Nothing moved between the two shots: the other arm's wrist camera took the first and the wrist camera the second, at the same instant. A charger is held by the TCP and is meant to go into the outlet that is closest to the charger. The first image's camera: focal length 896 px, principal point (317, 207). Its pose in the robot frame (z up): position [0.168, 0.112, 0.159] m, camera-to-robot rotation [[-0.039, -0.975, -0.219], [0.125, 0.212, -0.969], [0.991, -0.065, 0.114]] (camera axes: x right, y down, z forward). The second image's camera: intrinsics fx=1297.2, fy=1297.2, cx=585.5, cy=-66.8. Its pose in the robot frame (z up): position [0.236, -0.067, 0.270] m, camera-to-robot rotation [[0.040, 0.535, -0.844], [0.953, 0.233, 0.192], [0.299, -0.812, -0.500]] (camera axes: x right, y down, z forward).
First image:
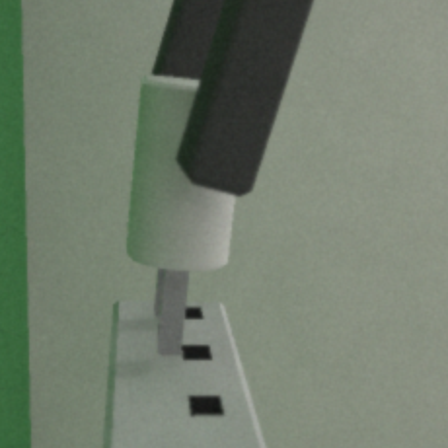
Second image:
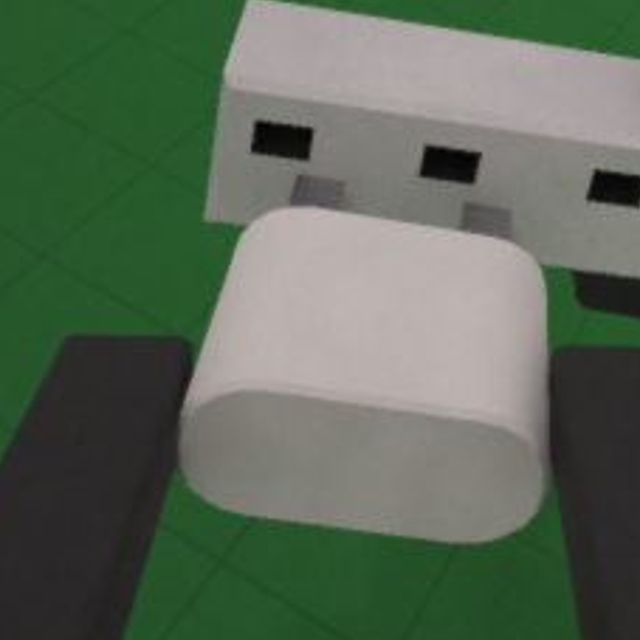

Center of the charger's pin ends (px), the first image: (166, 331)
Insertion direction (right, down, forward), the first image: [-0.08, 0.98, 0.20]

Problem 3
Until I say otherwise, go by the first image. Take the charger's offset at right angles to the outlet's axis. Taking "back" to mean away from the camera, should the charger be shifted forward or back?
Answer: back

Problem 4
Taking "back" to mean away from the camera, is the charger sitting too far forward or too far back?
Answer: too far forward

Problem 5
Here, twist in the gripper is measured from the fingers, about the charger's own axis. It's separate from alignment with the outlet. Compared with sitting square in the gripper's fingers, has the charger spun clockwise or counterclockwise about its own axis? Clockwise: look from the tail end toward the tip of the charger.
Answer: Clockwise

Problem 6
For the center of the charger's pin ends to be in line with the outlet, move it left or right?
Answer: Right
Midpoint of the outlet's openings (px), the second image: (367, 152)

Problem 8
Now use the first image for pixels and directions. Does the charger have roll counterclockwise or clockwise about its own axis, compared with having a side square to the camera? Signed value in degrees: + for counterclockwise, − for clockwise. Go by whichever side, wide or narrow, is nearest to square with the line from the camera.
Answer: +4

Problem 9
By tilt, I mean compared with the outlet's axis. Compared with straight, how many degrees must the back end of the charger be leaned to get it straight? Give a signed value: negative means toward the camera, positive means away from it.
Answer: -3°

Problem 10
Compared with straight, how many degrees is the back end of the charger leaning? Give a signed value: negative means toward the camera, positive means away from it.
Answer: +3°
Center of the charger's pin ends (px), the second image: (403, 202)
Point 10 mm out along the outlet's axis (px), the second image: (360, 200)
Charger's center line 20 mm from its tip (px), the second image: (388, 298)
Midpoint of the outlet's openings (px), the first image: (192, 331)
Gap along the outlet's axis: 2.1 mm
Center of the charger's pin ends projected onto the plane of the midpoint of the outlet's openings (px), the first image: (165, 341)
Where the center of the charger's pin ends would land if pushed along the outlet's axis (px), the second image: (403, 192)
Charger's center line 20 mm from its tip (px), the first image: (176, 226)
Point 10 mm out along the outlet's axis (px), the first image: (195, 282)

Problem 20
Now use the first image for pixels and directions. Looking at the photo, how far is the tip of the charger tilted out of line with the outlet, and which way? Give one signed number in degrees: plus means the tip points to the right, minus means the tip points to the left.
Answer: -3°

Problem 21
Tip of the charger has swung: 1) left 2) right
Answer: 1
